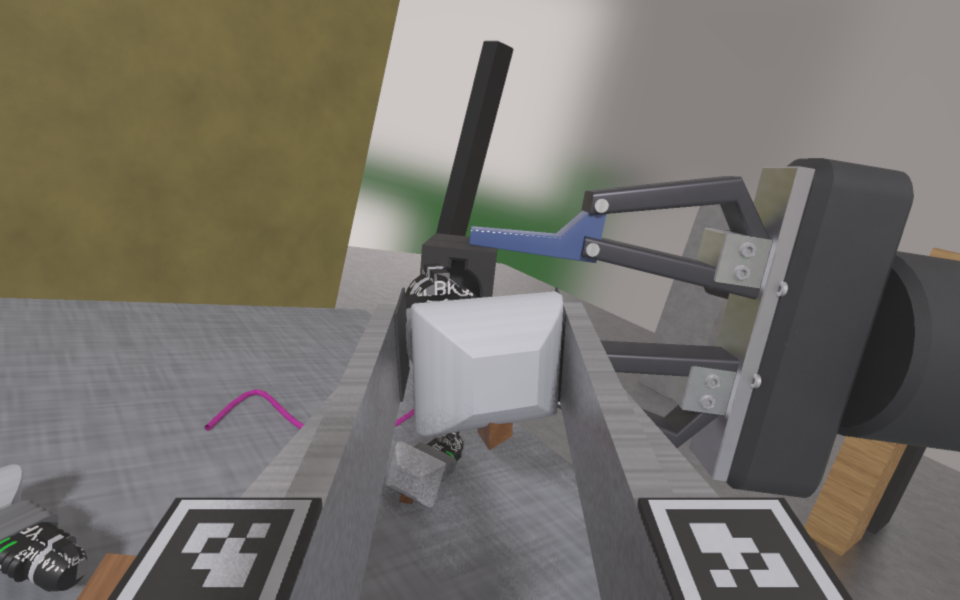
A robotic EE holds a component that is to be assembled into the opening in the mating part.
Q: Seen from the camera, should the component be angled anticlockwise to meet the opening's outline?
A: No
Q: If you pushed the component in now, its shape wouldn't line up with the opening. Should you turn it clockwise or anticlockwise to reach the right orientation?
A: Turn it clockwise.
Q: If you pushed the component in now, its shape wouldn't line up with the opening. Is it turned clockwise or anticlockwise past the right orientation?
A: It's turned anticlockwise past it.
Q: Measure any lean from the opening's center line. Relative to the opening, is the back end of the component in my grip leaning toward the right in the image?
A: Yes
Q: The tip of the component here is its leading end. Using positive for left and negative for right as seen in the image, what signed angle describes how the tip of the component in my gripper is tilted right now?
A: 22°
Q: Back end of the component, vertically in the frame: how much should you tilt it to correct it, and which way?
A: 4°, up
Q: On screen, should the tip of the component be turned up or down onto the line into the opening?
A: down
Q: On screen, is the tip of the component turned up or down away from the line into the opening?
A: up
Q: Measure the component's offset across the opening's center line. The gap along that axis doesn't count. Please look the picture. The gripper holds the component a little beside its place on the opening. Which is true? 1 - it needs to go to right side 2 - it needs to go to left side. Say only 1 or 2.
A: 1
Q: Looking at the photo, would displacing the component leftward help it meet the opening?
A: No
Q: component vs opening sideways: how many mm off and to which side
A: 6.9 mm, left
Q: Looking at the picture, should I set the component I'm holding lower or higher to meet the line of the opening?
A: lower
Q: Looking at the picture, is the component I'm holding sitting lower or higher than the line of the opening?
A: higher
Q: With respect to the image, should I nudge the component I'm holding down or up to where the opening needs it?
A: down
